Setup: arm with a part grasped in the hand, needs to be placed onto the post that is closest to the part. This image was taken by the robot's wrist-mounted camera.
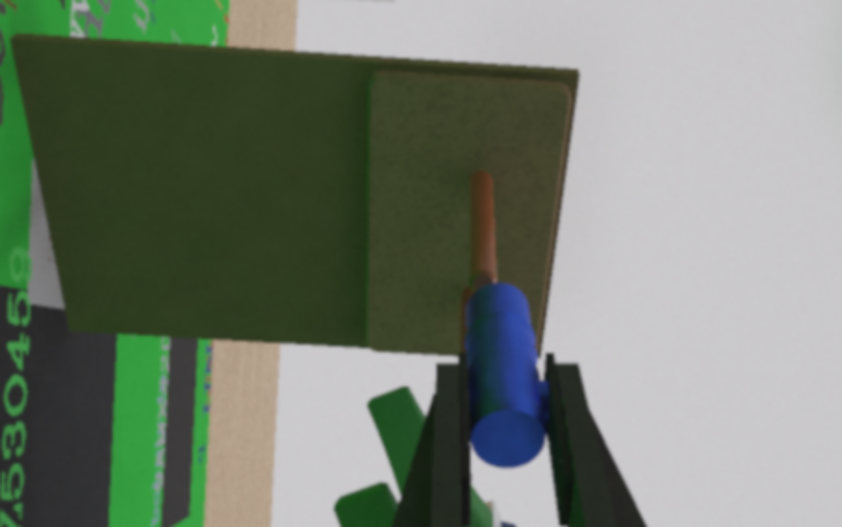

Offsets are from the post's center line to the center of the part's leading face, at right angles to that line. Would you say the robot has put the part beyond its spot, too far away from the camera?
Yes
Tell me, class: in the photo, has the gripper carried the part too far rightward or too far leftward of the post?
It has carried it too far rightward.
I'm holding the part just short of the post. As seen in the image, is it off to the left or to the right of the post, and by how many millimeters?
To the right, 3 mm
